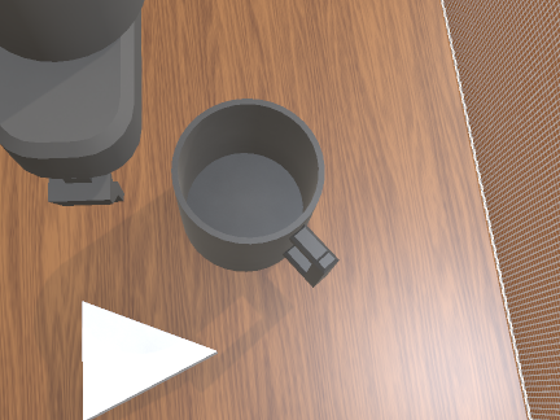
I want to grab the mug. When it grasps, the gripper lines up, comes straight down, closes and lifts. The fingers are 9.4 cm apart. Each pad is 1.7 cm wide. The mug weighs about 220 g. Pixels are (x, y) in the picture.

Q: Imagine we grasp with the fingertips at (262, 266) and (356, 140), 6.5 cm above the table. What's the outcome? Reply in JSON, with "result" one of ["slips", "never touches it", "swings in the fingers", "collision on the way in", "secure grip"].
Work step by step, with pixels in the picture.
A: Way in: clear.
The fingers overlap it by 1.6 cm from their tips.
Width at the pads: 1.1 cm
Once gripped, the pads press on it head-on.
Weight: about 220 g
Center of mass: (252, 201), 3.2 cm horizontally from the middle of where it's gripped
The pads can hold that.
Answer: {"result": "secure grip"}
